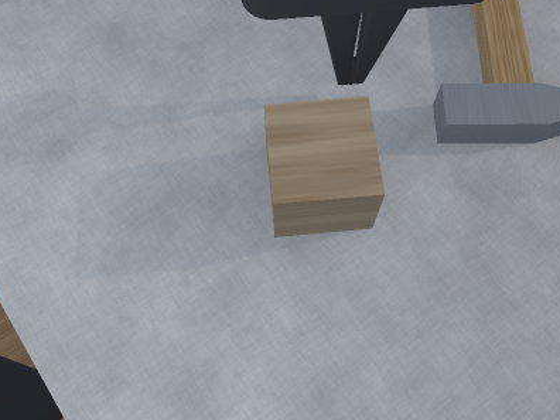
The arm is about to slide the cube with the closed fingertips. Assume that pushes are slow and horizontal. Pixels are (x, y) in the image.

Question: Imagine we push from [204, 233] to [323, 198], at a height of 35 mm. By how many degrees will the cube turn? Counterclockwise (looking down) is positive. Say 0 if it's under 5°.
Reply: 39
